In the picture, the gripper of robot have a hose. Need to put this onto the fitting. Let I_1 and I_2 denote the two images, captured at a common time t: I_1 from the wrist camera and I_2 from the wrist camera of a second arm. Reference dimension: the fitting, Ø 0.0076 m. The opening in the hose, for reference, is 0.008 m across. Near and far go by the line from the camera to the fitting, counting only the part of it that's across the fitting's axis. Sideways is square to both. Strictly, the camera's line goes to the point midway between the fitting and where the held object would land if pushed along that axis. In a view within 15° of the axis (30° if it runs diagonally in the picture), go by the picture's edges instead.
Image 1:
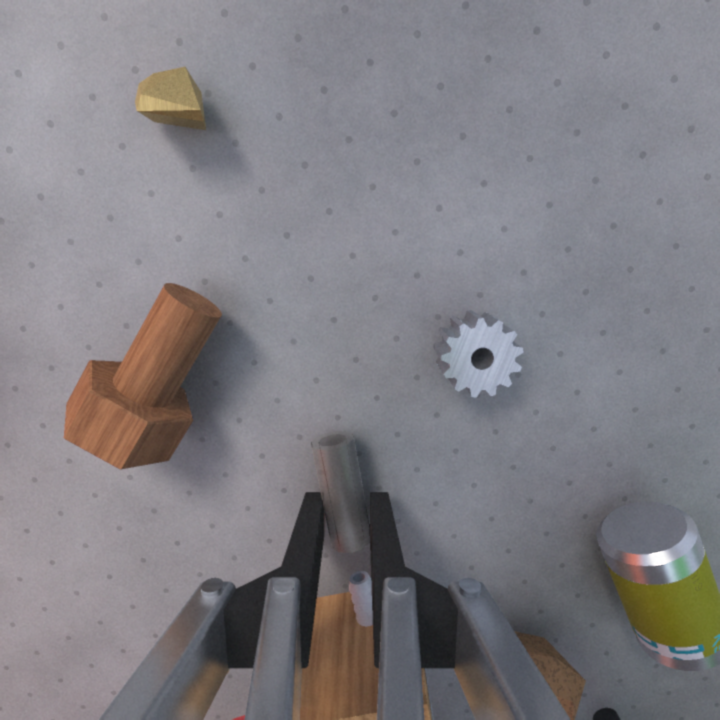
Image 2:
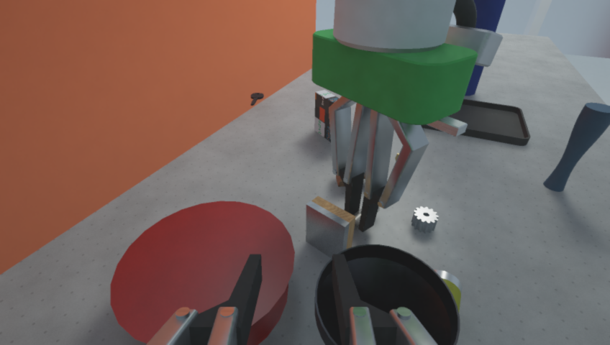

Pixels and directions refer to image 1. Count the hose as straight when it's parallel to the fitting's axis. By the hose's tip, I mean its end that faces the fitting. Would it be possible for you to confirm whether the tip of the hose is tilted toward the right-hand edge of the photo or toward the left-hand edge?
It is tilted toward the left-hand edge.
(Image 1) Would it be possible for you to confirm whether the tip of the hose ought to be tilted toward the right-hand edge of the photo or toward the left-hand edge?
It ought to be tilted toward the right-hand edge.
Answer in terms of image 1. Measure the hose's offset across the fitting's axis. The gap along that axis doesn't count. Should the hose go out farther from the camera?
No
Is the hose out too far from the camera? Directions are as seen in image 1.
Yes
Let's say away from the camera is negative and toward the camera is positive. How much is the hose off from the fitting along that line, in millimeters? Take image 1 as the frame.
-4.2 mm
